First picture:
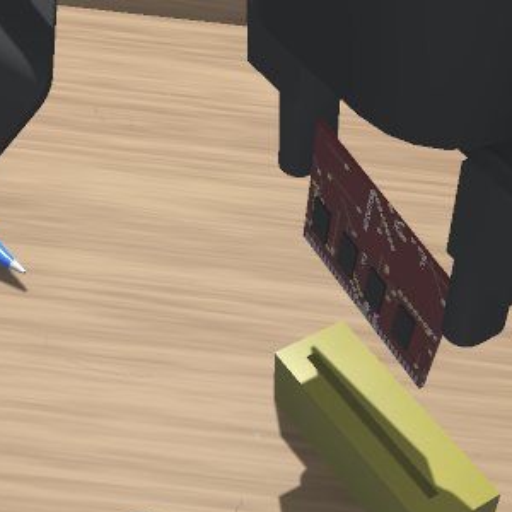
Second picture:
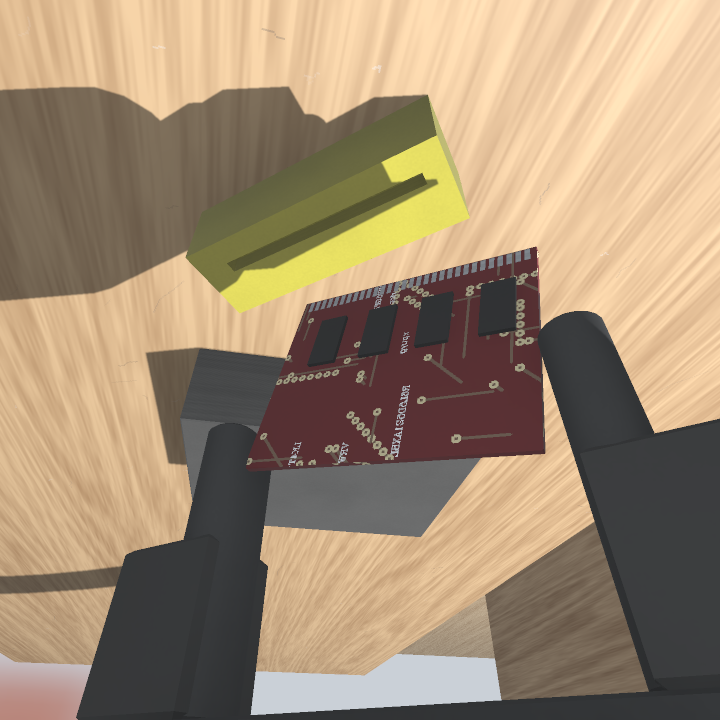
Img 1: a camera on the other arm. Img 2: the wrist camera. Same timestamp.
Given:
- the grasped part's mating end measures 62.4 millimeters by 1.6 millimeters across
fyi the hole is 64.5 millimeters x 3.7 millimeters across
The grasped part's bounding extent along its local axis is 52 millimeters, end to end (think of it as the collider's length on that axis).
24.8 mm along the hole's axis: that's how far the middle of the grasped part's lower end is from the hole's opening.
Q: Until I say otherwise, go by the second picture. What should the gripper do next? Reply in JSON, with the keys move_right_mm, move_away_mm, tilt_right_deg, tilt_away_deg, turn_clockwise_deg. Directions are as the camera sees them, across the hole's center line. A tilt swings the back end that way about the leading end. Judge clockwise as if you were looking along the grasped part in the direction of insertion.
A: {"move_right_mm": -24.0, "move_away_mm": 0.7, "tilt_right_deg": 12, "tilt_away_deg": -2, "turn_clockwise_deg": 0}
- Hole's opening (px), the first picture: (369, 422)
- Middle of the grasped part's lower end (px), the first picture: (361, 309)
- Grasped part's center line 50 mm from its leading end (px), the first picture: (385, 206)
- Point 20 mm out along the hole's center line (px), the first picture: (374, 380)
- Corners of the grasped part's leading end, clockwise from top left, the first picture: (304, 238), (309, 236), (421, 384), (417, 386)
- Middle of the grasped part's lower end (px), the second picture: (409, 280)
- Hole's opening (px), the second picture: (320, 226)
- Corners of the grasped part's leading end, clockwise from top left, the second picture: (310, 302), (531, 247), (533, 252), (313, 306)
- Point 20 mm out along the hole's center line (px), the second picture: (316, 271)
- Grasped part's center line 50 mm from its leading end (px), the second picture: (373, 454)
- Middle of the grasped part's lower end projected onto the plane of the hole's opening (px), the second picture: (403, 223)
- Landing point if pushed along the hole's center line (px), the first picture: (355, 362)
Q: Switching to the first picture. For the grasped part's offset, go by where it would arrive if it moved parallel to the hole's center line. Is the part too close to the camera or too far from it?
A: Too far
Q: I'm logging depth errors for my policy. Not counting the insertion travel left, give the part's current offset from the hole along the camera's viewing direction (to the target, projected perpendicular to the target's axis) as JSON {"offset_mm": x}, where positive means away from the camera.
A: {"offset_mm": 23}
